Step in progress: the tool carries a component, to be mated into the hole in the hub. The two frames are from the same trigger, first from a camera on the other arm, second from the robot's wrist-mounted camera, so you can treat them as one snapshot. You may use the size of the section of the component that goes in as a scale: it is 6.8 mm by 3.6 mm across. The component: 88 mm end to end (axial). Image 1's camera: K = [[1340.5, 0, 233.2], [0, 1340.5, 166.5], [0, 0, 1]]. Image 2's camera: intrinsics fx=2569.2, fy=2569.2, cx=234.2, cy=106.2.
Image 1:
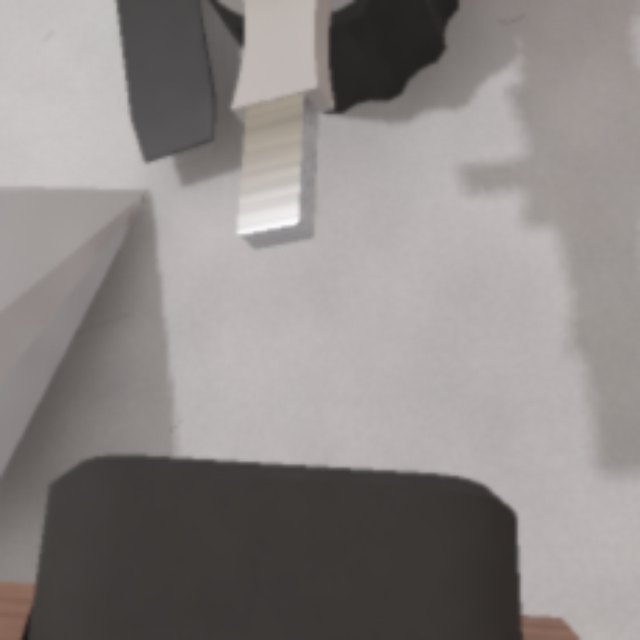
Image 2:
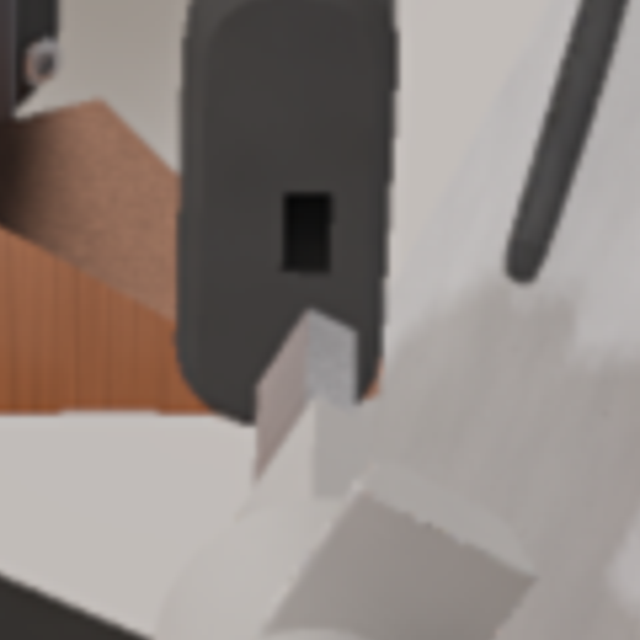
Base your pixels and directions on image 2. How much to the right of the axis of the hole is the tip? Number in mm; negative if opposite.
0
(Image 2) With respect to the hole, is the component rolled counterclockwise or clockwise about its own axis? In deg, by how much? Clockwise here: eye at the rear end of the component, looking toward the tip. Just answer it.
28 degrees clockwise
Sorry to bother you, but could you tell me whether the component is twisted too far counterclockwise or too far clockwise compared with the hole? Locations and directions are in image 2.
Clockwise
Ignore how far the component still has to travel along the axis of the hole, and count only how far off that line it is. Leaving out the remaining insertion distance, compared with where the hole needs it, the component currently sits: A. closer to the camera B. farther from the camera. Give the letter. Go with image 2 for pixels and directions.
A
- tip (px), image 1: [275, 236]
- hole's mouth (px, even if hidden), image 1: [297, 496]
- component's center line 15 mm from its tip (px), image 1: [282, 112]
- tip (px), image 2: [306, 356]
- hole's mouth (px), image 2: [307, 233]
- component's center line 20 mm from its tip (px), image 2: [303, 510]
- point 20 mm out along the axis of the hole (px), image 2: [303, 353]
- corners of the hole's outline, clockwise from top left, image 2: [284, 191], [333, 193], [329, 274], [280, 272]
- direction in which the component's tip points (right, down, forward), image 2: [0.04, -0.38, 0.92]
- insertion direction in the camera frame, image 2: [0.04, -0.38, 0.92]
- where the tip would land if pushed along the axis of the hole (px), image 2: [310, 196]
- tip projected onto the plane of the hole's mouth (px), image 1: [261, 495]
